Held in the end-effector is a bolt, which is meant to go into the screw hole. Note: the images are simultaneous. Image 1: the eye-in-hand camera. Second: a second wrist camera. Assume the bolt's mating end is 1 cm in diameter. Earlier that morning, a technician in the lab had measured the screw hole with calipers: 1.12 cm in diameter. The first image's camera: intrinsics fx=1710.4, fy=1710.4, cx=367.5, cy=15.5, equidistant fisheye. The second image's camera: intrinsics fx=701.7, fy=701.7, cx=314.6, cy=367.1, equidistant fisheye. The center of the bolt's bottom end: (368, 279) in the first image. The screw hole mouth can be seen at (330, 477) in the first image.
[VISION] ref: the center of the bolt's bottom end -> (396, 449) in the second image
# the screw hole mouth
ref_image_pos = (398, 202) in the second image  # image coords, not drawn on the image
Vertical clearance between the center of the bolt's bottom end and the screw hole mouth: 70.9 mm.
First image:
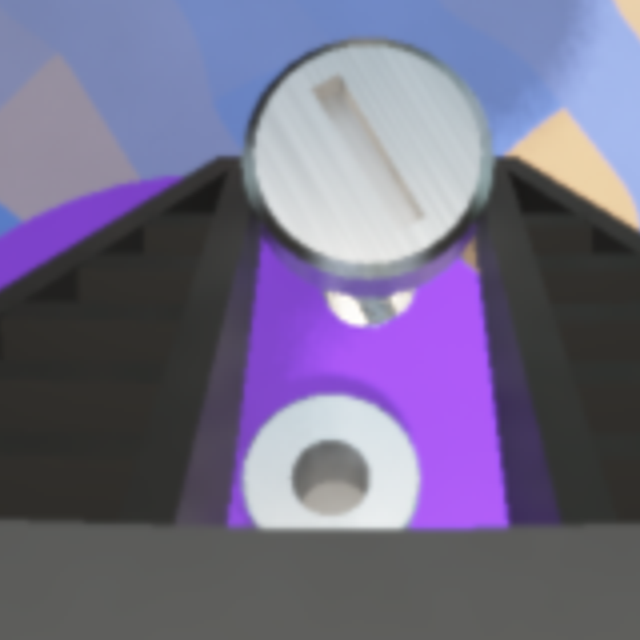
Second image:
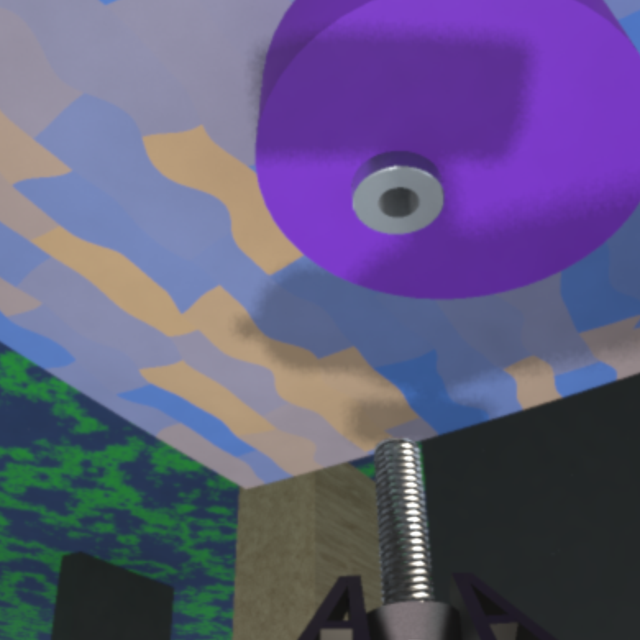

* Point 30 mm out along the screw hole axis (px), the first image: (325, 424)
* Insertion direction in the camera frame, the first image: [0.00, 0.47, 0.88]
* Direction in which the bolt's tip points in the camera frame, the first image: [0.00, 0.35, 0.94]
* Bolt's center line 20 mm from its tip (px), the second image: (402, 531)
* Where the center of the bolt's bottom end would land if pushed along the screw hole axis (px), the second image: (378, 214)
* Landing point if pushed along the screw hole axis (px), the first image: (368, 445)

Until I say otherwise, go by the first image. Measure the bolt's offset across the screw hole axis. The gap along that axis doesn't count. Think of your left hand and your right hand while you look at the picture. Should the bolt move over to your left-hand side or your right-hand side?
It should move over to the left-hand side.

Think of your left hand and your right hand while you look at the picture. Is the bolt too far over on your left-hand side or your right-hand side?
It's too far over on the right-hand side.

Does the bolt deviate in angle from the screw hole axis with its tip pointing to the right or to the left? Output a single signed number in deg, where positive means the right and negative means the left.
0

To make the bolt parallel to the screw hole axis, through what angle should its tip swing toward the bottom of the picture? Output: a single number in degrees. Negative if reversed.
8

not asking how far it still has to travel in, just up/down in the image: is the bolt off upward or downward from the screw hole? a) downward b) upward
b

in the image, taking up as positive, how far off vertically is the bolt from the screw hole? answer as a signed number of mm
+4.7 mm

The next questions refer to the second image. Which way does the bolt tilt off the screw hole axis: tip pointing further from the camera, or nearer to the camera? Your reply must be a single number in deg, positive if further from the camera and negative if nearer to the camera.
8

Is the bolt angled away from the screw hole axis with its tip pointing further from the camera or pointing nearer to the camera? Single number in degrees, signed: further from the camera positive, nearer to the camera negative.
8
